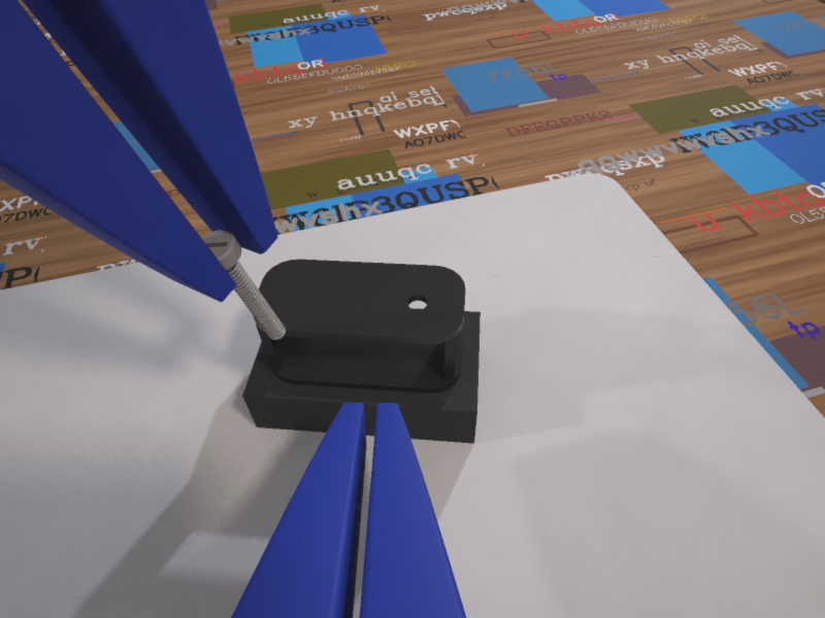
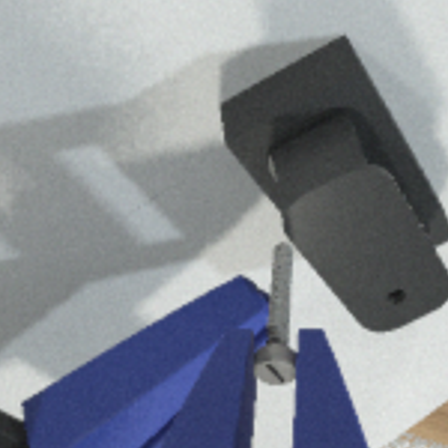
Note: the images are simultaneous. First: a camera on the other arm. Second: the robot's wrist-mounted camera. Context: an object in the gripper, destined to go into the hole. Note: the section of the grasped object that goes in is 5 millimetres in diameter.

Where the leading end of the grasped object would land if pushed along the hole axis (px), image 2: [282, 244]
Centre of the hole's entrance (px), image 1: [417, 302]
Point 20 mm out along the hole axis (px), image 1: [415, 251]

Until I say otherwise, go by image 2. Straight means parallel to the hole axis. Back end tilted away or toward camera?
toward
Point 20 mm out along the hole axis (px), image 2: [417, 353]

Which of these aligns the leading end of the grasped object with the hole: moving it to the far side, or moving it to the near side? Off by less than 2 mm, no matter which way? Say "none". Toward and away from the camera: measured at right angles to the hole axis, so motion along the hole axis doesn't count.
Far side
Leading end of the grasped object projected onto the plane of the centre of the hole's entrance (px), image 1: [278, 336]

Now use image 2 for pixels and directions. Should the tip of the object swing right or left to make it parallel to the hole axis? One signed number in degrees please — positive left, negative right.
10.7
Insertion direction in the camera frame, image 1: [0.03, 0.67, 0.74]
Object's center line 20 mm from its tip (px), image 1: [247, 291]

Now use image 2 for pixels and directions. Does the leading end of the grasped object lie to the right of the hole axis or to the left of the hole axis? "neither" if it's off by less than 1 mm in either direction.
Left

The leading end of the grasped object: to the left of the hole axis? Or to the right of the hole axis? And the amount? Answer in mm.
Left, 24.5 mm
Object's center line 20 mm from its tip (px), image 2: [279, 308]
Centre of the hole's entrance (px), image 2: [397, 297]
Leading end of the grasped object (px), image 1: [277, 332]
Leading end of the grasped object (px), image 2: [283, 249]

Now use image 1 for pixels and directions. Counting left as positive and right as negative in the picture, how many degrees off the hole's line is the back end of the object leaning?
10.0°

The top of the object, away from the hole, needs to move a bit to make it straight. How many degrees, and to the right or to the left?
10.0° to the right
